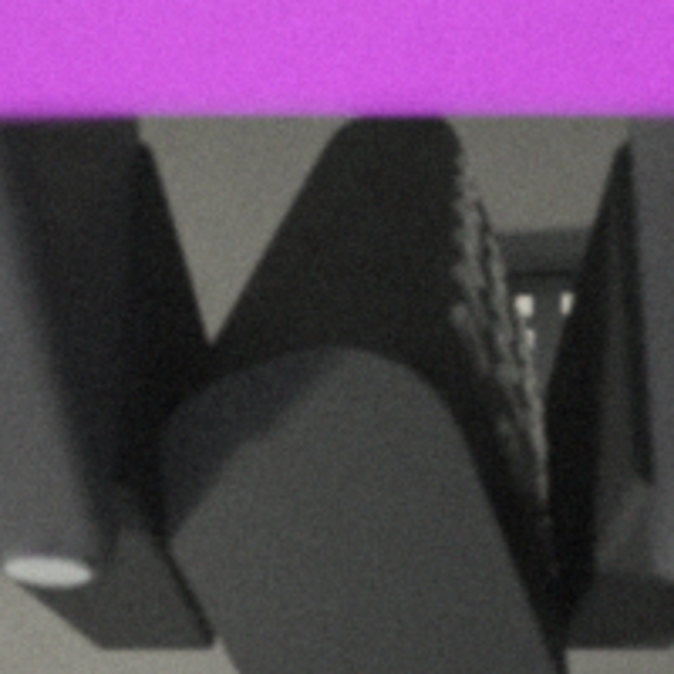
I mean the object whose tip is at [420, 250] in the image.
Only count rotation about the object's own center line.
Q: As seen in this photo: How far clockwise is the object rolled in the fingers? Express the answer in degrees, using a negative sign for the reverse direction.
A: -22

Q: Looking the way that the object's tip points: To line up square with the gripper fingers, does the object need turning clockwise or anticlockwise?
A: Clockwise

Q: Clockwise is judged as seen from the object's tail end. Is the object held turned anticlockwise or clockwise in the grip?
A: Anticlockwise

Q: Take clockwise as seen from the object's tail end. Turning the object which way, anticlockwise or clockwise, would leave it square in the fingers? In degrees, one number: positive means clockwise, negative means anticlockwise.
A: 22
